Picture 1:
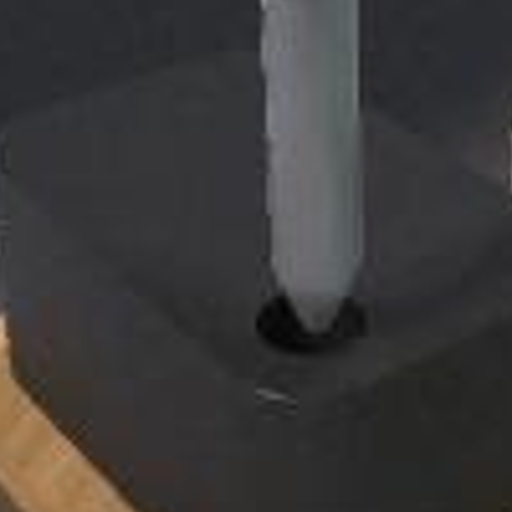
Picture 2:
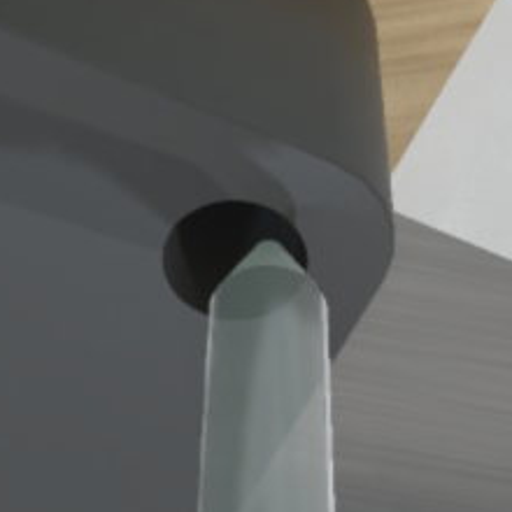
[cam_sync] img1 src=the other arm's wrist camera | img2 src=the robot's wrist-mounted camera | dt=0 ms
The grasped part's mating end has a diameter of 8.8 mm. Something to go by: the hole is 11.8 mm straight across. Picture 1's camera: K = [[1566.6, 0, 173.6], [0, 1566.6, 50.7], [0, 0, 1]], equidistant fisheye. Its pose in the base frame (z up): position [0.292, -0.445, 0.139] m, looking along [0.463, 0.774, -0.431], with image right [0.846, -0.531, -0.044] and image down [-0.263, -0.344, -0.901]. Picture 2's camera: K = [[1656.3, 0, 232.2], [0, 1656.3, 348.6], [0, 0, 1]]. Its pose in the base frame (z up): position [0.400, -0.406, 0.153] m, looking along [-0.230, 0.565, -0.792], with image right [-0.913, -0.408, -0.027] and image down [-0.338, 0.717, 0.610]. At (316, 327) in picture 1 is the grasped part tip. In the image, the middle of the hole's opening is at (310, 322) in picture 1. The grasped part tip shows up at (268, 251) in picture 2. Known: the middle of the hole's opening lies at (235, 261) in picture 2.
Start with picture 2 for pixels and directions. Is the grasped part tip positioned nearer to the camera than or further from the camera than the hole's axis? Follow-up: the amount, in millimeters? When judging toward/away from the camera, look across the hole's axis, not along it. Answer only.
2.3 mm nearer

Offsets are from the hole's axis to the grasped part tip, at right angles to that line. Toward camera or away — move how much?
2.3 mm away from the camera.

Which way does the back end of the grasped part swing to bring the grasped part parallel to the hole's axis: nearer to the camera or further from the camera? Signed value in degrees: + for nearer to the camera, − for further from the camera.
+1

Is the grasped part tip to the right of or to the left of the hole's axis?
right

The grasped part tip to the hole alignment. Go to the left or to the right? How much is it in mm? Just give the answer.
2.7 mm left
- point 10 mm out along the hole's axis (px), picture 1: (310, 242)
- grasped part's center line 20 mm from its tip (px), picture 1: (314, 158)
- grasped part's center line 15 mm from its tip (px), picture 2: (267, 372)
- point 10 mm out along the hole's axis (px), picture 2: (231, 337)
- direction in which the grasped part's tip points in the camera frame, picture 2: [0.02, -0.62, 0.78]
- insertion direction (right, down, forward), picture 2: [0.03, -0.61, 0.79]
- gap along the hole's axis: 1.8 mm
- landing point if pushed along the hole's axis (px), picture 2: (269, 239)
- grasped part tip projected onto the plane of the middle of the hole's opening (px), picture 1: (316, 341)

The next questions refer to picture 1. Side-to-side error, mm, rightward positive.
0.6 mm

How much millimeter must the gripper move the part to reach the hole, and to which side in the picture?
0.6 mm to the left
